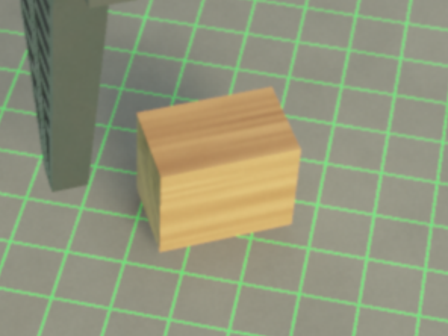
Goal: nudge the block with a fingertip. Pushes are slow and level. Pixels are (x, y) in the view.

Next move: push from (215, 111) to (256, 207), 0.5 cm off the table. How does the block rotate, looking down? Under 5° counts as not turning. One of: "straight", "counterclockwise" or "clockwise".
clockwise
